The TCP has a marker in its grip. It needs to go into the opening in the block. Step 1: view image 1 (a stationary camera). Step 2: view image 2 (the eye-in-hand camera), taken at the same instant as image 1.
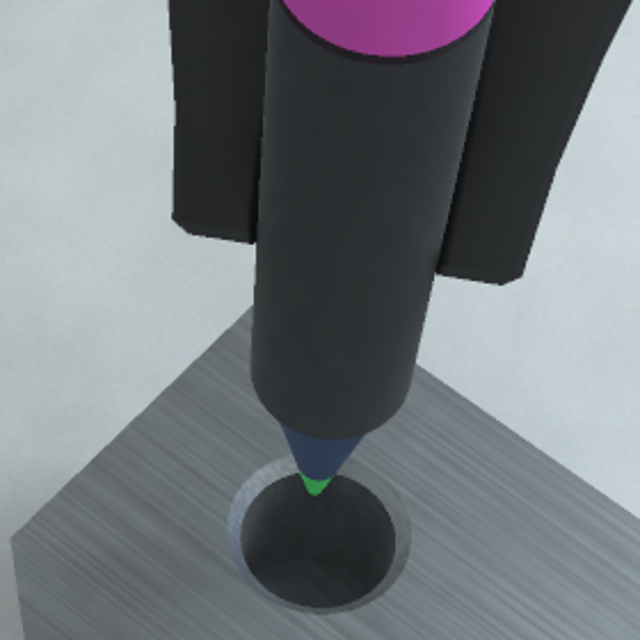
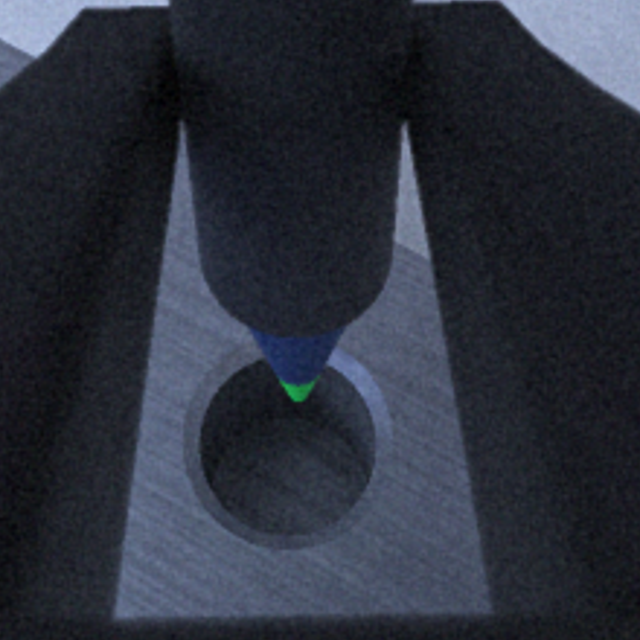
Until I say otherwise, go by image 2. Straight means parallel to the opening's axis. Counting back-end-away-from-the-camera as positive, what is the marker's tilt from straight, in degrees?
6 degrees
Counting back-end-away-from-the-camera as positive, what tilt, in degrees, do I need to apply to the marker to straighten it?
-6 degrees
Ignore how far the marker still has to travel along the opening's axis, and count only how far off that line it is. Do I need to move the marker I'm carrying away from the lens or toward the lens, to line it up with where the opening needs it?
I need to move it toward the lens.
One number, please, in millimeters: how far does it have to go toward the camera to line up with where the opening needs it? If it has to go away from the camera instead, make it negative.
+0.9 mm
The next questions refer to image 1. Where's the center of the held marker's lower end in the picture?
(314, 488)
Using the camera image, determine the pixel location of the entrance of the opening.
(319, 531)
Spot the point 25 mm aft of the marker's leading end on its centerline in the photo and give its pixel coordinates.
(329, 383)
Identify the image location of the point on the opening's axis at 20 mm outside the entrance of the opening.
(332, 440)
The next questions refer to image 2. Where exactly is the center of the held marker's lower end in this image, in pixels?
(298, 394)
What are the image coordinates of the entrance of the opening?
(287, 437)
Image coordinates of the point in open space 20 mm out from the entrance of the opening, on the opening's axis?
(285, 373)
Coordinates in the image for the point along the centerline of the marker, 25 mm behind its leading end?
(296, 267)
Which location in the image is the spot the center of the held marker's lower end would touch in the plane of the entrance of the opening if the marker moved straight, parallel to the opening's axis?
(298, 428)
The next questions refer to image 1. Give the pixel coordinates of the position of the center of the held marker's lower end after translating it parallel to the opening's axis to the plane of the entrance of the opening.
(307, 536)
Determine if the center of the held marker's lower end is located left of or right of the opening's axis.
Left
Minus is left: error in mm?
-1.2 mm
